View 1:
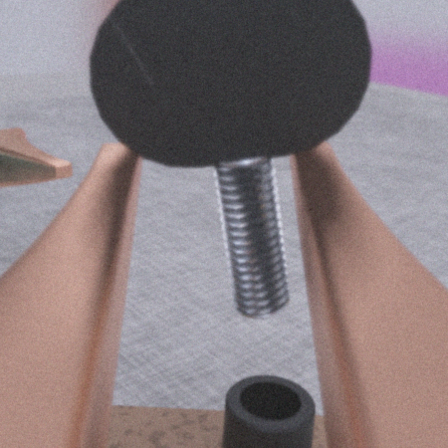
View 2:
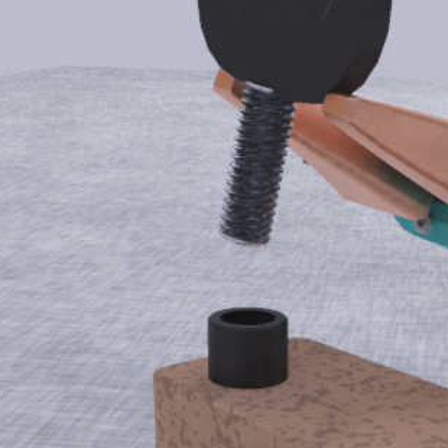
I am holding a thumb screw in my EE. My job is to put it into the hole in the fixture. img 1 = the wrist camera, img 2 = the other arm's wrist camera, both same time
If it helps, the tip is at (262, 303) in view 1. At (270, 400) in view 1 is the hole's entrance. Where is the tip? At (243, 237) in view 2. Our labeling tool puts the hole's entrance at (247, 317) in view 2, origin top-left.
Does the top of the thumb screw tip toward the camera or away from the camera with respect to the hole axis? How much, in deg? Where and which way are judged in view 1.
7° toward
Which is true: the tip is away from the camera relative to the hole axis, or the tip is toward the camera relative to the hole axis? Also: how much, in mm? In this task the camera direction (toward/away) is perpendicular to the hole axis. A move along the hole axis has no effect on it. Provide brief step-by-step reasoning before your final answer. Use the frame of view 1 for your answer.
View 1: tip at (262, 303), hole at (270, 400)
View 2: tip at (243, 237), hole at (247, 317)
Let g be the gap along the axis, d the offset away from view 1's camera, and s the offset to the right in view 1
s ≈ -2.7 mm
In view 1 it looks 14.8 mm out along the axis: 0.83 g + 0.56 d + 0.01 s = 14.8
In view 2 it looks -0.7 mm across the axis (right is positive): -0.85 d - 0.52 s = -0.7
Solving: g = 16.2 mm, d = 2.5 mm
Answer: 2.5 mm away
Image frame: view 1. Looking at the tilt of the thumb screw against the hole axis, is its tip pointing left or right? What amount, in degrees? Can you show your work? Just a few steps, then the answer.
Tip at (262, 303)
50 mm back along its center line: (224, 16)
If it were straight, that would be at (284, 11)
The difference has a component of 57.5 px left
At about 6.42 px/mm, that's 57.5 / 6.42 = 9.0 mm
Its top leans asin(9.0 / 50) = 10° that way, so its tip points right
Answer: 10° right
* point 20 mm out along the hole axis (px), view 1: (279, 291)
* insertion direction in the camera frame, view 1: [-0.06, 0.98, 0.17]
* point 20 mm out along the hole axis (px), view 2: (247, 213)
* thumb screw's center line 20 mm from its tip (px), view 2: (263, 130)
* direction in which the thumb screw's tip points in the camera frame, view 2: [-0.22, 0.88, 0.41]
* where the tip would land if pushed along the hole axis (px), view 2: (244, 322)
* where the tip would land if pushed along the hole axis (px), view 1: (255, 389)
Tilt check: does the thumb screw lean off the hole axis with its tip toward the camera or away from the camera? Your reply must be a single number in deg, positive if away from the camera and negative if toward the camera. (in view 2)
+6
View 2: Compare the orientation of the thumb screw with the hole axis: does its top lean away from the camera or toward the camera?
toward
